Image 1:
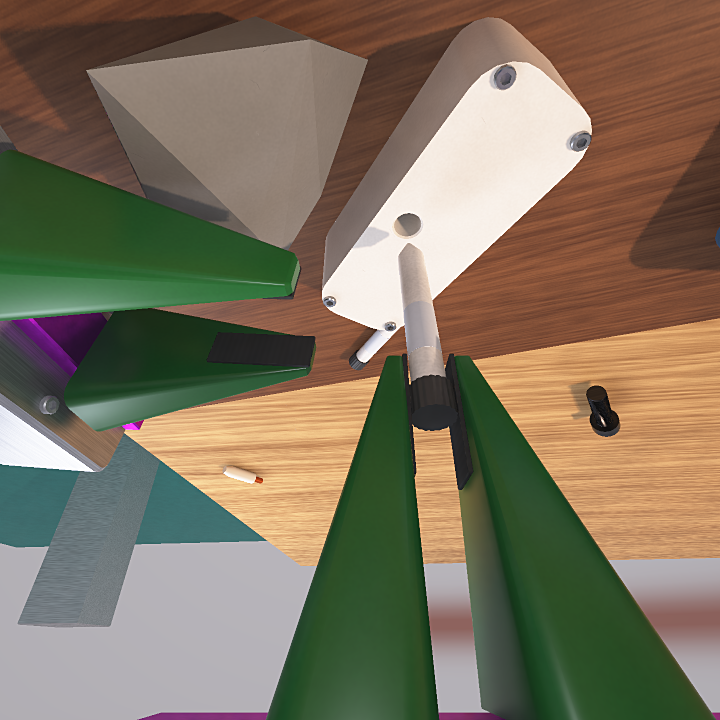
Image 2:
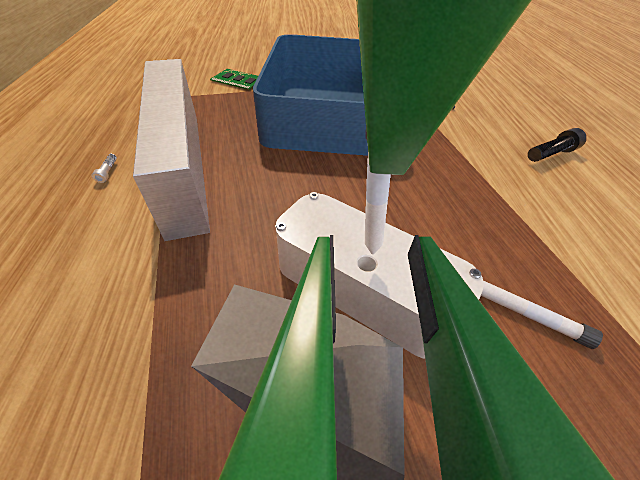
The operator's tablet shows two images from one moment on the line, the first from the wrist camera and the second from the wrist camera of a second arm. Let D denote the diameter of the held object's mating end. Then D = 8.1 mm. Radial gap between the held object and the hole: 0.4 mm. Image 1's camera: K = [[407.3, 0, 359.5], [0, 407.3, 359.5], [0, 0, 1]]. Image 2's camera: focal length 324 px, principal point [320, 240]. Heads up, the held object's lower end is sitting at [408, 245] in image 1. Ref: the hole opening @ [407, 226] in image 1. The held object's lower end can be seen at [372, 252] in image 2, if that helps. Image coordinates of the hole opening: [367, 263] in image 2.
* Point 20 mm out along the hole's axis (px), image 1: [412, 267]
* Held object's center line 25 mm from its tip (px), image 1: [416, 295]
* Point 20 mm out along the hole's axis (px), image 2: [373, 234]
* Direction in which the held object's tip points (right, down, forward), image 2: [0.07, 0.66, 0.75]
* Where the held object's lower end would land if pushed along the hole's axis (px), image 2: [370, 263]
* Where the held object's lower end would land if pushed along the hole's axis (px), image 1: [407, 230]

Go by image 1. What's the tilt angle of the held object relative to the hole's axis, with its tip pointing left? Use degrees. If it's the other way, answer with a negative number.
1

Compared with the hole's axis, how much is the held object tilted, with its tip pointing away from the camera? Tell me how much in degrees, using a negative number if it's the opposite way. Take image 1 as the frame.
6

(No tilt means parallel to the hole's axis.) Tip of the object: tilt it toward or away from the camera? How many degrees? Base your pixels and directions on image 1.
Toward, 6°

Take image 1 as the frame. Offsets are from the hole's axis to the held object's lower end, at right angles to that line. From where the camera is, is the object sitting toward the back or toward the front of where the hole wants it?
back

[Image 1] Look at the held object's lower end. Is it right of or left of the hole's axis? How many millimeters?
0 mm
